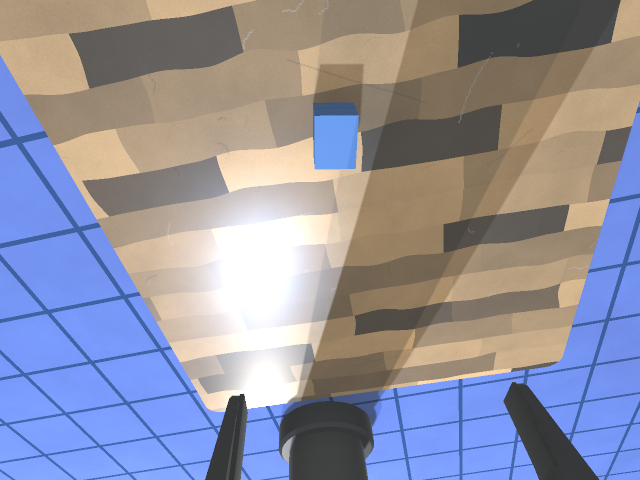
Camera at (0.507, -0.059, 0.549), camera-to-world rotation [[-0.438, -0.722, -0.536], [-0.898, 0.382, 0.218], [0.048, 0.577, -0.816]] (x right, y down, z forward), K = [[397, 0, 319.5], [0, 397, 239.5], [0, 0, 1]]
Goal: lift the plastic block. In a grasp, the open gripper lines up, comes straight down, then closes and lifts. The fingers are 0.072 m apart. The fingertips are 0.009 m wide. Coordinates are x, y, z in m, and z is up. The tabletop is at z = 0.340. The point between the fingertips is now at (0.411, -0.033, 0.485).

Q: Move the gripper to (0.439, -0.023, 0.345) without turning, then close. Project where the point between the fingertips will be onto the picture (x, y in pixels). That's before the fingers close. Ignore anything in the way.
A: (297, 137)

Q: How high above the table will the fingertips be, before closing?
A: 0.005 m

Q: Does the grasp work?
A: Yes.
